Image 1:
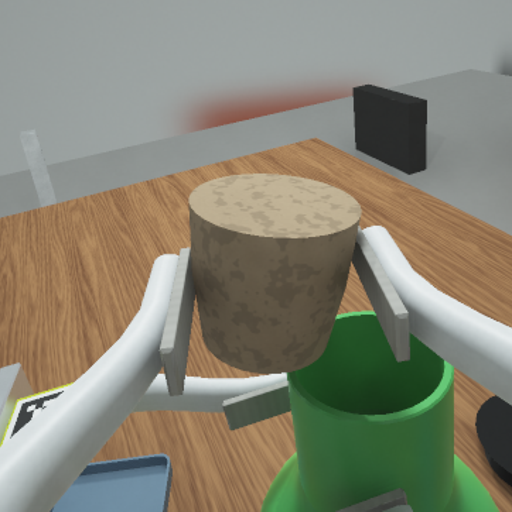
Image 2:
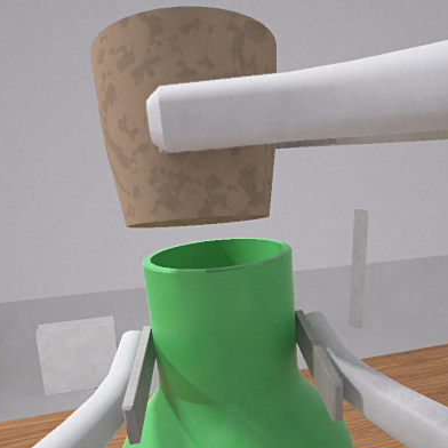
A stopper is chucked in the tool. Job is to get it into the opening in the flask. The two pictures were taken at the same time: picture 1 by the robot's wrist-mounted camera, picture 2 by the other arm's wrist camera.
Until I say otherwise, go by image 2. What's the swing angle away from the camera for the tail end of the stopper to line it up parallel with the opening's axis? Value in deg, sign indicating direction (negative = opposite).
-10

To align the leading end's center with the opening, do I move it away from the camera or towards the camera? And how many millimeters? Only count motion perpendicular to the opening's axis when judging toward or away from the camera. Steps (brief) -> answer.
Image 2: leading end at (198, 222), opening at (216, 251)
Image 1: leading end at (265, 331), opening at (367, 358)
Let g be the gap along the axis, d the offset away from image 2's camera, and s the offset to the right in image 2
s ≈ -3.0 mm
In image 2 it looks 5.6 mm out along the axis: 0.98 g + 0.2 d = 5.6
In image 1 it looks -20.0 mm across the axis (right is positive): 0.94 d + 0.33 s = -20.0
Solving: g = 9.8 mm, d = -20.2 mm
Final answer: away, 20.2 mm

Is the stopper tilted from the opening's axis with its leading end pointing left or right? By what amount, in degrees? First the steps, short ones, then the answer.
Leading end at (198, 222)
20 mm back along its center line: (189, 107)
If it were straight, that would be at (185, 102)
The difference has a component of 2.7 px right
At about 5.85 px/mm, that's 2.7 / 5.85 = 0.5 mm
Its tail end leans asin(0.5 / 20) = 1° that way, so its leading end points left
Final answer: left, 1°

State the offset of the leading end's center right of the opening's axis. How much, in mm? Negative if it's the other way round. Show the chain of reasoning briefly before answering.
Leading end at (198, 222), opening at (216, 251)
Gap along the axis ≈ 10.0 mm
Pushed straight in, it lands at (204, 275)
Its miss has a component of 14.6 px left
Scale that way ≈ 4.79 px/mm
Offset = 14.6 / 4.79 = 3.0 mm
Final answer: -3.0
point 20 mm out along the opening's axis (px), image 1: (362, 274)
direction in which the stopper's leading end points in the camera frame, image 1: [-0.08, 0.95, 0.31]
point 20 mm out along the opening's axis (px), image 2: (208, 163)
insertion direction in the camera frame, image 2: [0.09, 0.96, 0.26]
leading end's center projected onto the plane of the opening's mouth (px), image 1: (270, 371)
